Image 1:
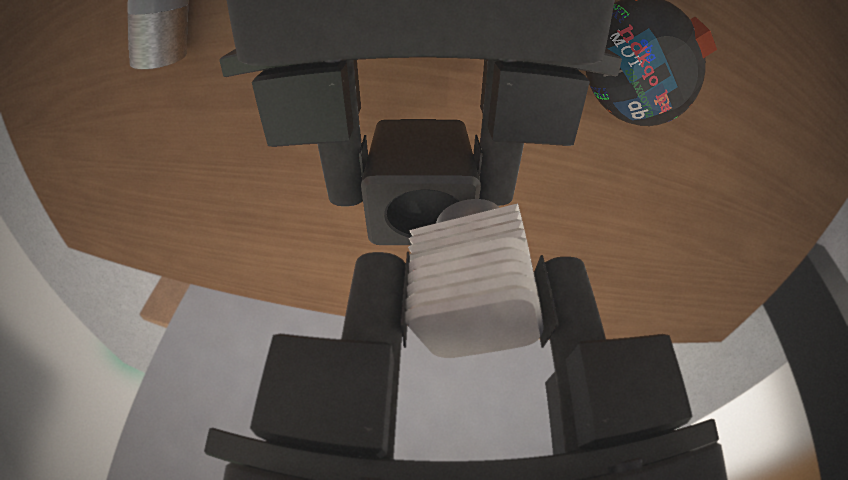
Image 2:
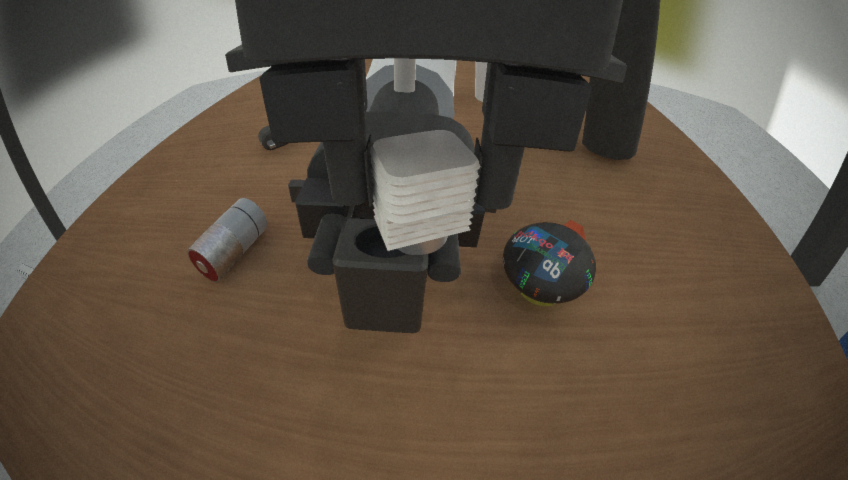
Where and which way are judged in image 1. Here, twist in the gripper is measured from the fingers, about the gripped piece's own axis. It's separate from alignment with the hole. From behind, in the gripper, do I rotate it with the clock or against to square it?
with
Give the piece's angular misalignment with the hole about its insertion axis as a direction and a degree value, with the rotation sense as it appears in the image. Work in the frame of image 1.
anticlockwise 22 deg
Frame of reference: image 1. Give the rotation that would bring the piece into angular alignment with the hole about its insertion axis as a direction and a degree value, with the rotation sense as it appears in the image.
clockwise 22 deg
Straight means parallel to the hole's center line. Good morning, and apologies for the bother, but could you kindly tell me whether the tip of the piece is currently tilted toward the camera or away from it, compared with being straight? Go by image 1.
Toward
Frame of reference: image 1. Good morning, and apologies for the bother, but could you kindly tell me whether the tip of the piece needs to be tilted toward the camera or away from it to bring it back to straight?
Away
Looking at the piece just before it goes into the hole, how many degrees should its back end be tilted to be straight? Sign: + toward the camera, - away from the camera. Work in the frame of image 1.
+3°
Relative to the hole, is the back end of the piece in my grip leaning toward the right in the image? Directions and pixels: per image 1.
No
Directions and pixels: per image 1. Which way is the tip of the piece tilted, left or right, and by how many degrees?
Right, 3 degrees
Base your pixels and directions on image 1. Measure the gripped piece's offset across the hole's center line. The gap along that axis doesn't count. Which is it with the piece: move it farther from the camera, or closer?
Move it closer to the camera, 1.7 mm.
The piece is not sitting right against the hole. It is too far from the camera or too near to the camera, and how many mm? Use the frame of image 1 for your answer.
Too far from the camera, by 1.7 mm.
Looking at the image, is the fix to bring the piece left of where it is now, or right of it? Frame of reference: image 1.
The fix is to bring it left.
